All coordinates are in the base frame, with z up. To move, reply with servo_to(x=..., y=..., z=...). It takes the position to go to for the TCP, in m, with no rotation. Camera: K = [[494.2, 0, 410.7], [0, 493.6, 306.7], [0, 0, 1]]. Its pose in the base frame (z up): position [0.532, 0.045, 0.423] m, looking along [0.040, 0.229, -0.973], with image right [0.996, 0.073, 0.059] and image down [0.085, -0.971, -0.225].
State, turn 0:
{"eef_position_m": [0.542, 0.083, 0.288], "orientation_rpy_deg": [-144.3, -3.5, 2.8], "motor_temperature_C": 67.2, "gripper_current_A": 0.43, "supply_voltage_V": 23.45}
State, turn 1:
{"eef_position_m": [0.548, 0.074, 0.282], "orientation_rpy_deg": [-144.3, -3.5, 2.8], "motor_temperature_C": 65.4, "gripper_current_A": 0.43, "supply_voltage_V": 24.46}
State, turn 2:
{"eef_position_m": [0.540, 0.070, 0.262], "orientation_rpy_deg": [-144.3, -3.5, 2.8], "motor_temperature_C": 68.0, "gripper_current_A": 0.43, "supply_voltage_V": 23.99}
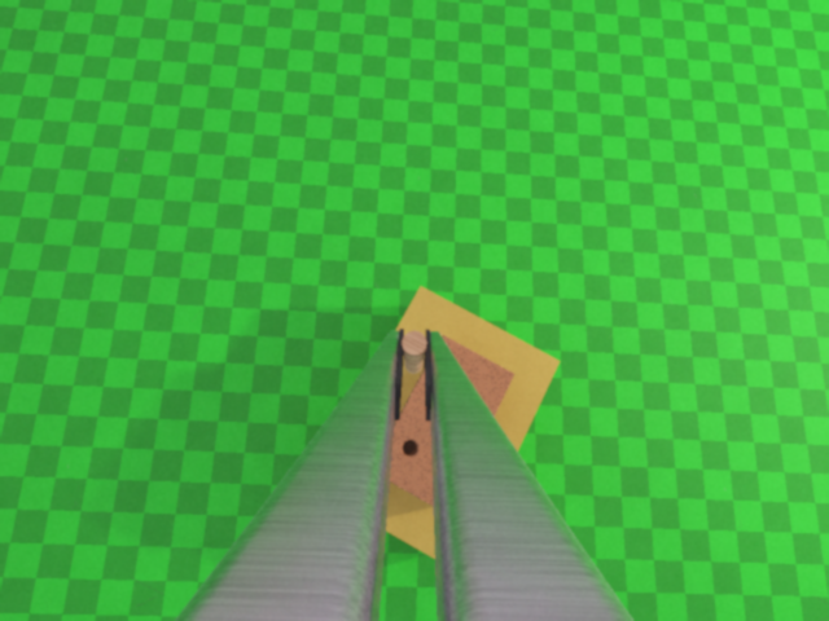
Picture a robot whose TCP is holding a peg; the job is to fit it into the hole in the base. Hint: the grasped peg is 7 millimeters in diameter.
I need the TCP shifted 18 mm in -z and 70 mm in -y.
servo_to(x=0.540, y=0.000, z=0.244)
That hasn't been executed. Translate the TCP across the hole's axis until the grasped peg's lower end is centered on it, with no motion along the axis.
servo_to(x=0.543, y=0.036, z=0.262)
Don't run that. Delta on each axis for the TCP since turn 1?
[-0.008, -0.004, -0.020]
